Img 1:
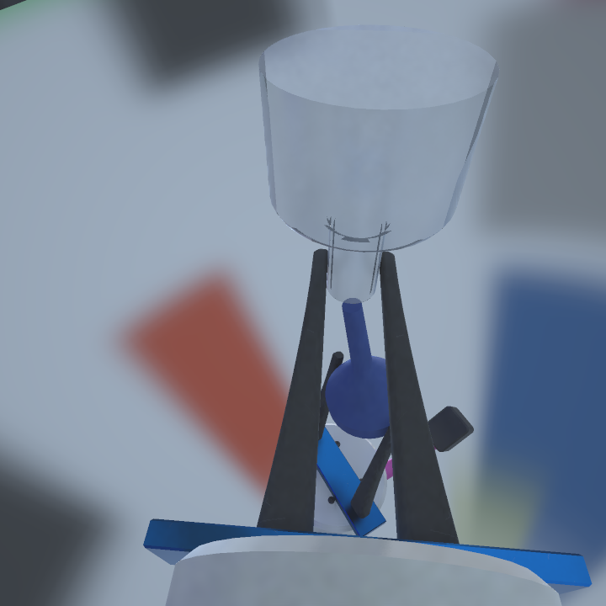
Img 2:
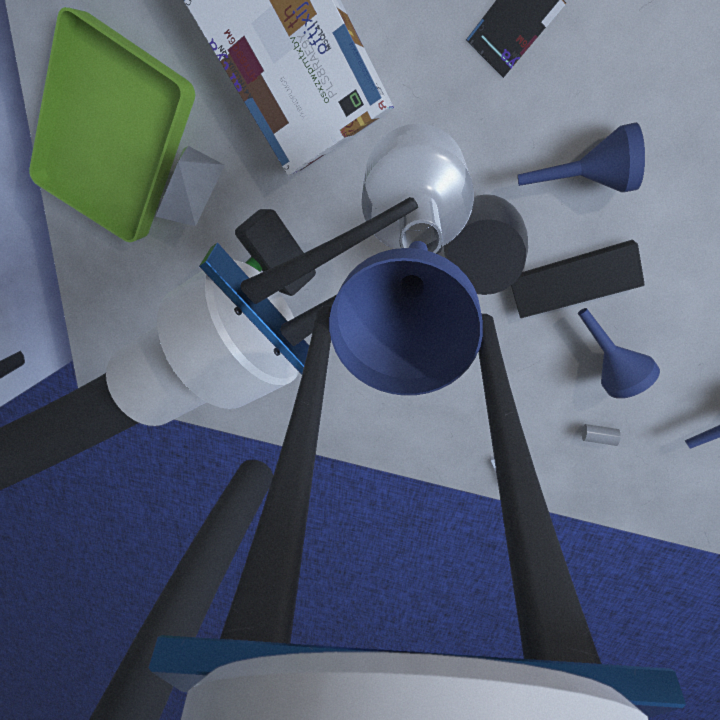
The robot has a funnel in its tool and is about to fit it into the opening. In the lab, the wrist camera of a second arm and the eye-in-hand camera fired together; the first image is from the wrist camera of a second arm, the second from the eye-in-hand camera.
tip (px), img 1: [351, 305]
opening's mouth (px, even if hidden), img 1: [351, 286]
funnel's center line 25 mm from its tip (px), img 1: [357, 338]
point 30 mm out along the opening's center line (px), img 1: [346, 328]
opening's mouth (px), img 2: [420, 240]
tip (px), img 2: [417, 250]
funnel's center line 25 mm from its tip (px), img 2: [414, 267]
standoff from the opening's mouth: 11 mm
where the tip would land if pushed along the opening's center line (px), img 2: [417, 240]
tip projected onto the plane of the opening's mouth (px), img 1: [353, 288]
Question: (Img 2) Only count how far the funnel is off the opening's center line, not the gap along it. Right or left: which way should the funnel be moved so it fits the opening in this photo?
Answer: right
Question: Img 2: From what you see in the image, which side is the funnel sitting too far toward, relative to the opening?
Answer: The left
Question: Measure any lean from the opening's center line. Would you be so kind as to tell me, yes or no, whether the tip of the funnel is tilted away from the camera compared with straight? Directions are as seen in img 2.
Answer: Yes
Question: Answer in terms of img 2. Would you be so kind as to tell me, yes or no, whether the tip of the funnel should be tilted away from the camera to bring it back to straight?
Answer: No
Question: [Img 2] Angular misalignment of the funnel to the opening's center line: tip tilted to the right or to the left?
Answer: right
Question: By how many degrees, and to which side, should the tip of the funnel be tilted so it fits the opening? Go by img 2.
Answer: 4° to the left
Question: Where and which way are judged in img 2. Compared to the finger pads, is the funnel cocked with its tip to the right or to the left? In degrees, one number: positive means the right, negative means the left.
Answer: 6
